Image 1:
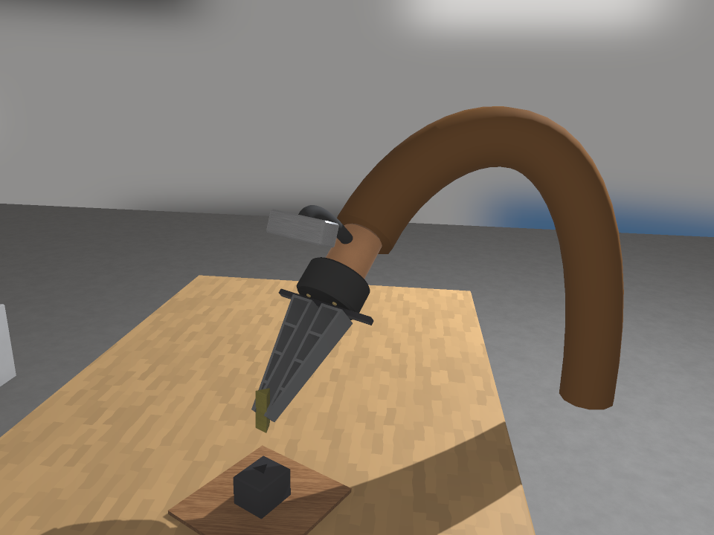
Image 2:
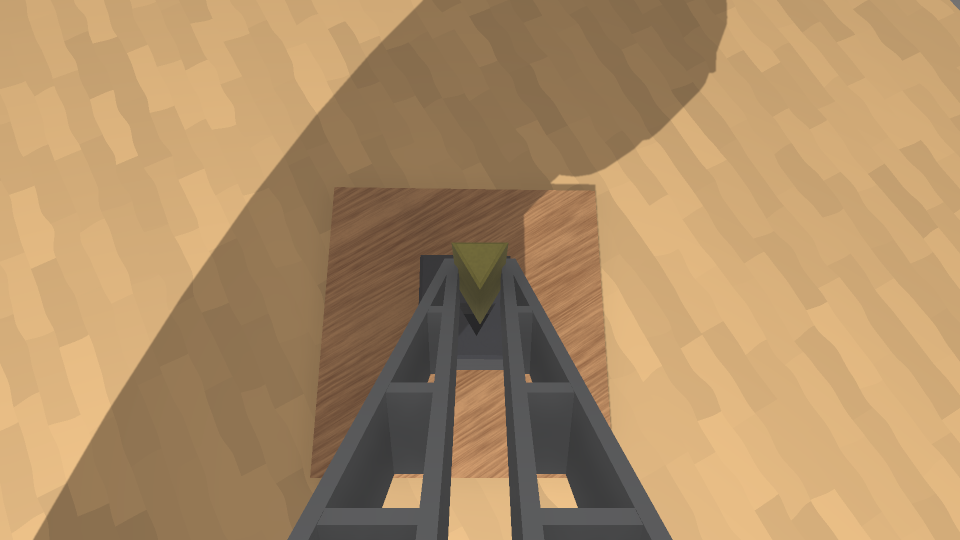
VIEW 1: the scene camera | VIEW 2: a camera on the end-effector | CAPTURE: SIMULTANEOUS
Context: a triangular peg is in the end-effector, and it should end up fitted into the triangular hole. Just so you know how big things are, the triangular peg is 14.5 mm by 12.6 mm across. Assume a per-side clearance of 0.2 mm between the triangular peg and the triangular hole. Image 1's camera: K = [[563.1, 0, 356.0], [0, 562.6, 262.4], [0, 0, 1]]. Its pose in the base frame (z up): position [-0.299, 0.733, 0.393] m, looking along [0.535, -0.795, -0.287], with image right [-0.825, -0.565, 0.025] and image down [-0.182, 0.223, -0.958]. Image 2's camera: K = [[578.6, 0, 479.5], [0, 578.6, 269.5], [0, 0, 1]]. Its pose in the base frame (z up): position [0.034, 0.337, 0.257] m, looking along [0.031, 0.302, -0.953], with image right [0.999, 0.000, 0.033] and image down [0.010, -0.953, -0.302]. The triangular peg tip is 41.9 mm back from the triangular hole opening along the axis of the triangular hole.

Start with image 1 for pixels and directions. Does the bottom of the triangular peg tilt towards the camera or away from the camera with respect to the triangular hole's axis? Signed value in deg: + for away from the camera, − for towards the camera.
+1.2
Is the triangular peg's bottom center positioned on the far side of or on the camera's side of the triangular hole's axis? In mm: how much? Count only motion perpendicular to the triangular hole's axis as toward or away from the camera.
far side, 3.7 mm
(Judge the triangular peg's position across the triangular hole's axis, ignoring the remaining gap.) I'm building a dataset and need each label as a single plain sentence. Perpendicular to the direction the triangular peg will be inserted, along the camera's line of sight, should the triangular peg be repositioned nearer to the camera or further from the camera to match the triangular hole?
It should be repositioned nearer to the camera.
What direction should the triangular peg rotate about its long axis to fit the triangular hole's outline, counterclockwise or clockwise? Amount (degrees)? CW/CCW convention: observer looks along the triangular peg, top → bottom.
0.0°
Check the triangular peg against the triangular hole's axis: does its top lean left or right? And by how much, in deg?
right, 1.4°
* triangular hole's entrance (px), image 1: (261, 468)
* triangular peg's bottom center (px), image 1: (263, 429)
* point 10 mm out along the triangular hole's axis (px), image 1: (260, 459)
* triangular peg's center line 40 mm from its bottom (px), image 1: (263, 392)
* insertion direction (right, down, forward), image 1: [-0.03, 0.96, 0.29]
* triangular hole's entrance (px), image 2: (476, 313)
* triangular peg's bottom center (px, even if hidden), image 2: (479, 299)
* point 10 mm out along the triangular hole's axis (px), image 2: (477, 307)
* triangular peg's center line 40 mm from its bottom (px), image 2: (479, 259)
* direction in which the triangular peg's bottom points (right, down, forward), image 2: [0.00, 0.30, 0.95]
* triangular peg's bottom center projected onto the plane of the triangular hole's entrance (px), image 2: (476, 326)
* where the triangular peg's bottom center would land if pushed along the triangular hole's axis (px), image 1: (264, 465)
